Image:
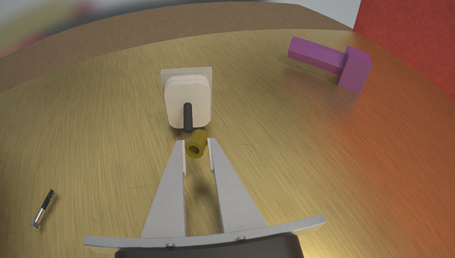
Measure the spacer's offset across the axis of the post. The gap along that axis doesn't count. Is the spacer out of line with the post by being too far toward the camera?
No

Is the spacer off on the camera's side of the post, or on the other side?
the other side

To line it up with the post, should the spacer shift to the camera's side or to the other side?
the camera's side

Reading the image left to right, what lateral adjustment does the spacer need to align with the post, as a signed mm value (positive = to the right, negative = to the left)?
-9 mm

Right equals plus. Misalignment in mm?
9 mm

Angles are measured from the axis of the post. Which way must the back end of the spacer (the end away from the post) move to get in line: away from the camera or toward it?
Away from the camera

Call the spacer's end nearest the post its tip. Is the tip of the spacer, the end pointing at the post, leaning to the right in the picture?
Yes
